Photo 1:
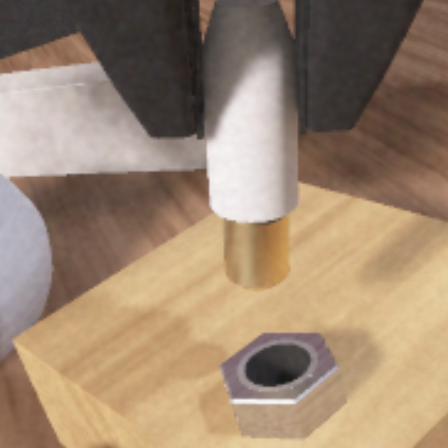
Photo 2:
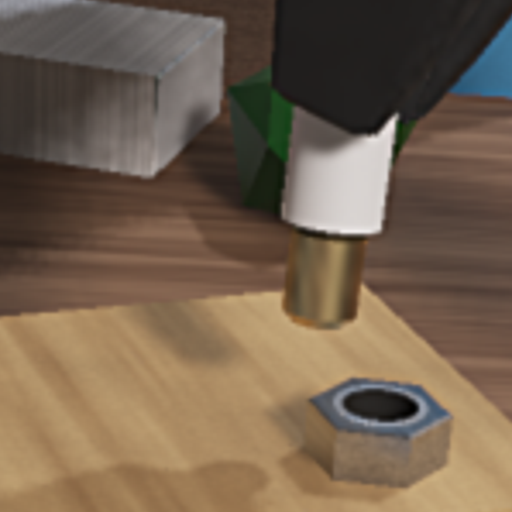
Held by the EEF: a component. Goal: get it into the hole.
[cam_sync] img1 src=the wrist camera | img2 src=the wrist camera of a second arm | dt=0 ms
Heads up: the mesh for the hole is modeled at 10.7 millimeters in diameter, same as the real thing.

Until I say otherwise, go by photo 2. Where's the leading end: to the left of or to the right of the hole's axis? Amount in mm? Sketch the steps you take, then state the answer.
Leading end at (317, 323), hole at (380, 405)
Gap along the axis ≈ 10.5 mm
Pushed straight in, it lands at (312, 392)
Its miss has a component of 69.1 px to the left
Scale that way ≈ 7.28 px/mm
Offset = 69.1 / 7.28 = 9.5 mm
Final answer: 9.5 mm left
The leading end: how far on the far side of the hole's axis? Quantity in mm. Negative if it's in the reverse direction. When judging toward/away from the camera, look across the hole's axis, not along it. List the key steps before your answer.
Photo 2: leading end at (317, 323), hole at (380, 405)
Photo 1: leading end at (258, 278), hole at (277, 364)
Let g be the gap along the axis, d the offset away from photo 2's camera, and s the offset to the right in photo 2
s ≈ -9.5 mm
In photo 2 it looks 10.3 mm out along the axis: 0.91 g + 0.42 d + 0.01 s = 10.3
In photo 1 it looks 0.5 mm across the axis (right is positive): 0.98 d + 0.17 s = 0.5
Solving: g = 10.4 mm, d = 2.2 mm
Final answer: 2.2
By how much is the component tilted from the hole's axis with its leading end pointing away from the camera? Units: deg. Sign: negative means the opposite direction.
-10
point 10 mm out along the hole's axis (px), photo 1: (264, 314)
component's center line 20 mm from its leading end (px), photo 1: (253, 165)
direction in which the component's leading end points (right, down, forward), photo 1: [0.02, 0.88, 0.47]
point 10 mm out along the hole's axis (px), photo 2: (386, 338)
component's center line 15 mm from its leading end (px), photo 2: (331, 214)
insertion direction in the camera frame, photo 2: [-0.08, 0.89, 0.45]
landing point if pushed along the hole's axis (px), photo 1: (271, 330)
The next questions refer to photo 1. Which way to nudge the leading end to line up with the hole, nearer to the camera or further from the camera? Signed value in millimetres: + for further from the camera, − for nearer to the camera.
-9.7
